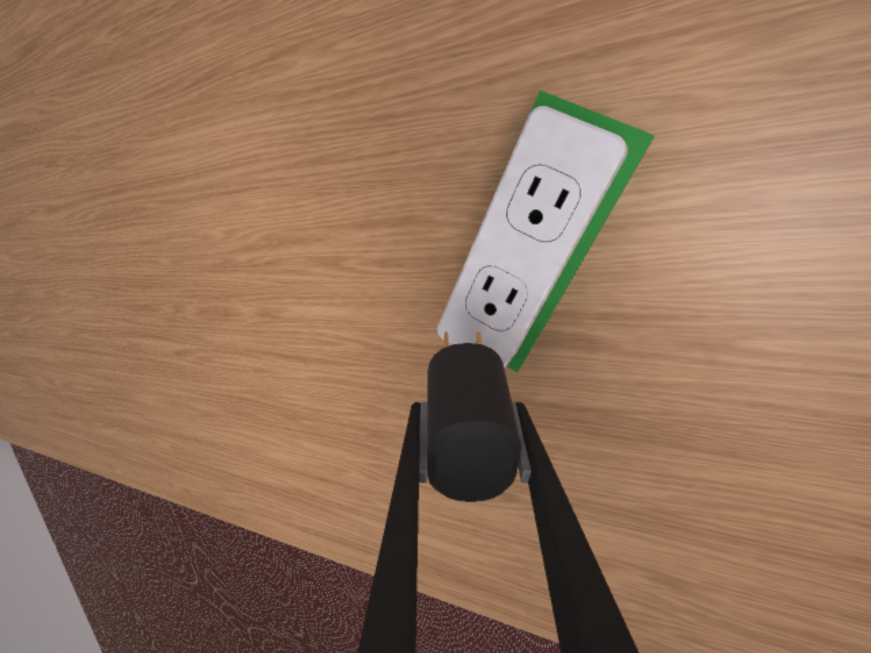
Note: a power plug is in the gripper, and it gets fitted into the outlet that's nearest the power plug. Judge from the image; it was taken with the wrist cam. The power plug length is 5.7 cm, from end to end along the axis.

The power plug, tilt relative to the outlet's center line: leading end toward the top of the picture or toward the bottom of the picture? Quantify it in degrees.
up, 15°
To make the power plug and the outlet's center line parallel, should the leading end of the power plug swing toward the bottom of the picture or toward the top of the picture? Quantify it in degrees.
down, 15°
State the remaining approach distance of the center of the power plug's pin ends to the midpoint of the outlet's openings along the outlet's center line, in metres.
0.0418 m
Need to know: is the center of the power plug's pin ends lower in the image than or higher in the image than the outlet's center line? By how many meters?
lower, 0.0095 m
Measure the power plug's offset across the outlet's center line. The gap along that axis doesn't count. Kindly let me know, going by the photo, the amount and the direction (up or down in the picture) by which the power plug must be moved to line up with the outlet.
Up, 9.5 mm
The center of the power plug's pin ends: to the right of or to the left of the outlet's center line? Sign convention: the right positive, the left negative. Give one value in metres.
-0.0003
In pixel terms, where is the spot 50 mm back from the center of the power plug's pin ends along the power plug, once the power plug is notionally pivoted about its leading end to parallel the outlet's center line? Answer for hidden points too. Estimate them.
[398, 406]
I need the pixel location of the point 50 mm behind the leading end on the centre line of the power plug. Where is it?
[471, 450]
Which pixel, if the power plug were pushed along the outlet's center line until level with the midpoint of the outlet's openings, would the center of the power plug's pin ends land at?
[493, 317]
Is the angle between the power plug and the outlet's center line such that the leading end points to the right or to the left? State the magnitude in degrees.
left, 25°
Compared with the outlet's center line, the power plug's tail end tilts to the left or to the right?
right
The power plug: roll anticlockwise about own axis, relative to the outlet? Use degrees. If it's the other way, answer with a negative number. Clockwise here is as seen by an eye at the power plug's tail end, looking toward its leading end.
19
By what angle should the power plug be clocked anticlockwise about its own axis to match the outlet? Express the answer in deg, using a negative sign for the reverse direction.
-19
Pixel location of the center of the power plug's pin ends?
[461, 348]
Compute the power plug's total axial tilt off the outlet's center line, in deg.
30°
